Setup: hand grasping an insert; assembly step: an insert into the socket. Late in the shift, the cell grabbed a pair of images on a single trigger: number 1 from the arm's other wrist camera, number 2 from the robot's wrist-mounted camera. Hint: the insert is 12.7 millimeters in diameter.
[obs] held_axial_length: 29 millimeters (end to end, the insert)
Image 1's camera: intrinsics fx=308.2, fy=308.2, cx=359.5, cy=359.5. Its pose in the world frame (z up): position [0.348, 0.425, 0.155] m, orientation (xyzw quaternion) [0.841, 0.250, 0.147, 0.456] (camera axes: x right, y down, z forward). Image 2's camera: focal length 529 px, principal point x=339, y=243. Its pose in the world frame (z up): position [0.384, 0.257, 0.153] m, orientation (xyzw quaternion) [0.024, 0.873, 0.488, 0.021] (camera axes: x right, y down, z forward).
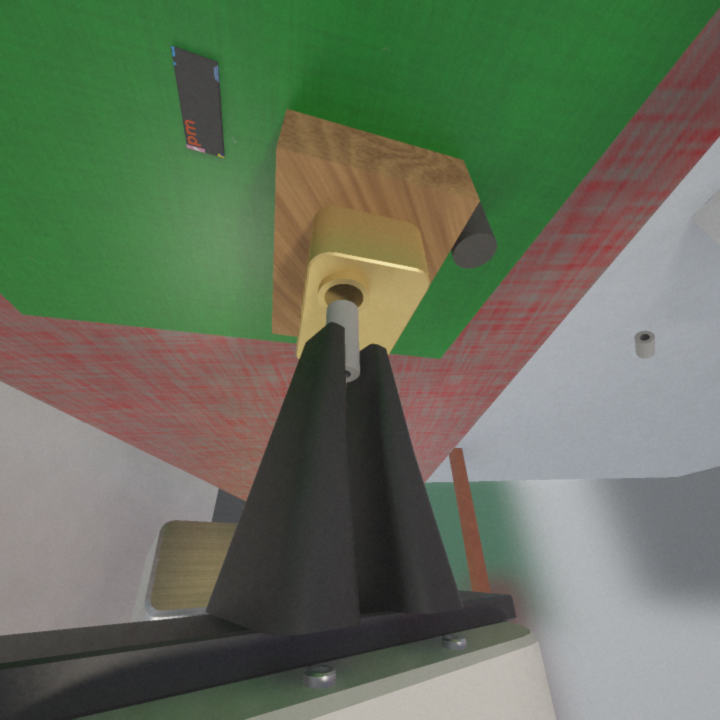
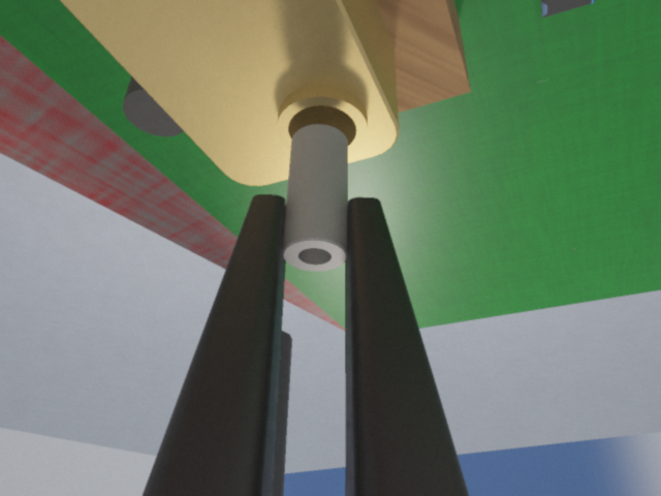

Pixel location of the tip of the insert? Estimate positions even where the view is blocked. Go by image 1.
x=342, y=311

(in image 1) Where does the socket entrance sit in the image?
x=344, y=298

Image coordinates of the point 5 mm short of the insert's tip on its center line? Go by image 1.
x=342, y=321

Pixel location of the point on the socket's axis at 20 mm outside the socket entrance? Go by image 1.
x=343, y=338

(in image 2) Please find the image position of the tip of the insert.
x=319, y=144

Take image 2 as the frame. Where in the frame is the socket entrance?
x=322, y=131

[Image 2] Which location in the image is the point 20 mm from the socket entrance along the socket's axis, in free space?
x=319, y=201

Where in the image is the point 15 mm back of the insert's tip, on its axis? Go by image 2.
x=317, y=199

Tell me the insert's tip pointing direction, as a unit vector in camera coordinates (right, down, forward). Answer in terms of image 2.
[0.01, -0.85, 0.52]

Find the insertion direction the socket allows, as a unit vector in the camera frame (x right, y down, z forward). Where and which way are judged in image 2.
[0.01, -0.85, 0.52]

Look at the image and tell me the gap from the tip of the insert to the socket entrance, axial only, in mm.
5.5

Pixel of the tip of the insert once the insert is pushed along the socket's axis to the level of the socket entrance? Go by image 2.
x=320, y=126

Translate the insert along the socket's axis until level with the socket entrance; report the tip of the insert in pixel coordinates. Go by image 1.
x=342, y=300

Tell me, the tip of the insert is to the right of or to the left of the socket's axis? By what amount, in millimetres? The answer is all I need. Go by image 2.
0.5 mm left

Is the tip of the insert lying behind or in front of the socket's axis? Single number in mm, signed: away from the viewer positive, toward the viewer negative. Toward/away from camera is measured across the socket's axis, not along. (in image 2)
-1.5

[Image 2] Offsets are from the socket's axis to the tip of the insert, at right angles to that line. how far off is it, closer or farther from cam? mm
closer, 1.5 mm

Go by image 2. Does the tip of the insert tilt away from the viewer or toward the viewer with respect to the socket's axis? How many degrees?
0°

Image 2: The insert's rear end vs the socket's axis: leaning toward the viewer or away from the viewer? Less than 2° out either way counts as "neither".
neither
